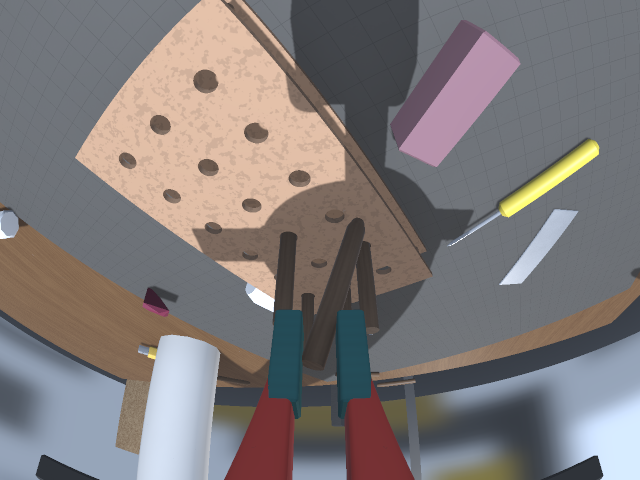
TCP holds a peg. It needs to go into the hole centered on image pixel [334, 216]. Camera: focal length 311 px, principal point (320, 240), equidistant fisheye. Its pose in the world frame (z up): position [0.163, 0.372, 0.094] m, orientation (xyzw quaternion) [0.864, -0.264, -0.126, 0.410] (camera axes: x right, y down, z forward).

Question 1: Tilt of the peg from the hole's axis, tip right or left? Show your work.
Tip at (358, 222)
50 mm back along its center line: (313, 360)
If it were straight, that would be at (371, 370)
The difference has a component of 57.2 px left
At about 4.05 px/mm, that's 57.2 / 4.05 = 14.1 mm
Its rear end leans asin(14.1 / 50) = 16° that way, so its tip points right
Answer: right

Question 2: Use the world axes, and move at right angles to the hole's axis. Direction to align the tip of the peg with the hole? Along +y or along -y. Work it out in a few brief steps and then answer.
Move right ≈ -8.0 mm, along [0.89, -0.46, 0.00]
Move farther from the camera ≈ 2.5 mm, along [-0.46, -0.89, 0.00]
y: -8.0 × -0.46 + 2.5 × -0.89 = 1.5 mm
Answer: +y

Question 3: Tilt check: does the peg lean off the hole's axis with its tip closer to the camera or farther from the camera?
farther

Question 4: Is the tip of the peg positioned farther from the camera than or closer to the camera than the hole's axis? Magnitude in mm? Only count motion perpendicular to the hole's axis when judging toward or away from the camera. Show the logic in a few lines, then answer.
Tip at (358, 222), hole at (334, 216)
Gap along the axis ≈ 5.8 mm
Pushed straight in, it lands at (356, 210)
Its miss has a component of 4.8 px closer to the camera
Scale that way ≈ 1.97 px/mm
Offset = 4.8 / 1.97 = 2.4 mm
Answer: 2.4 mm closer

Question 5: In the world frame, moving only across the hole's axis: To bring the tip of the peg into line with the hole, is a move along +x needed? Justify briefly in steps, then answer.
Move right ≈ -8.0 mm, along [0.89, -0.46, 0.00]
Move farther from the camera ≈ 2.5 mm, along [-0.46, -0.89, 0.00]
x: -8.0 × 0.89 + 2.5 × -0.46 = -8.3 mm
Answer: no

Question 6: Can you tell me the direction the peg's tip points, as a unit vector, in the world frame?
[0.21, -0.20, -0.96]

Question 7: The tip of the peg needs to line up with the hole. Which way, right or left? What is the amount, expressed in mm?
8.0 mm left

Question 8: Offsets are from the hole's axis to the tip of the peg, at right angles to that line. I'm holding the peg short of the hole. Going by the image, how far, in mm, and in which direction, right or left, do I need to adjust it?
8.0 mm, left

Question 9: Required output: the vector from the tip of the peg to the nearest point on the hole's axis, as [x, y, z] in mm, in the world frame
[-8.2, 1.5, 0.0]

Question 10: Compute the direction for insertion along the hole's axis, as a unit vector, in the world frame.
[0.00, 0.00, -1.00]

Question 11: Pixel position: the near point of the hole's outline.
(333, 209)

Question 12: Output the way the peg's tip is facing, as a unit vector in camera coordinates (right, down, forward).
[0.29, -0.71, 0.64]
